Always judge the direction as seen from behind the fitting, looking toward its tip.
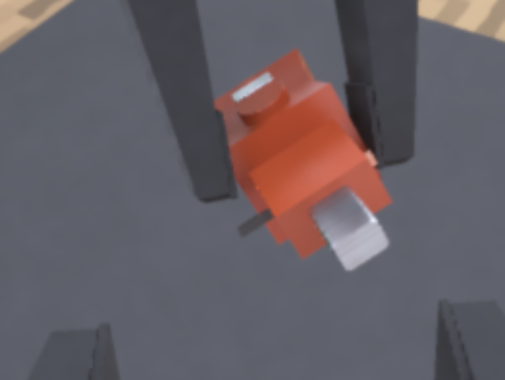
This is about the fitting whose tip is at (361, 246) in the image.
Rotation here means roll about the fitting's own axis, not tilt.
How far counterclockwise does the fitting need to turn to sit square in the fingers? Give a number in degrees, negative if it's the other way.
+23.2
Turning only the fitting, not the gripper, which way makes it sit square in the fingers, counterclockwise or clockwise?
counterclockwise
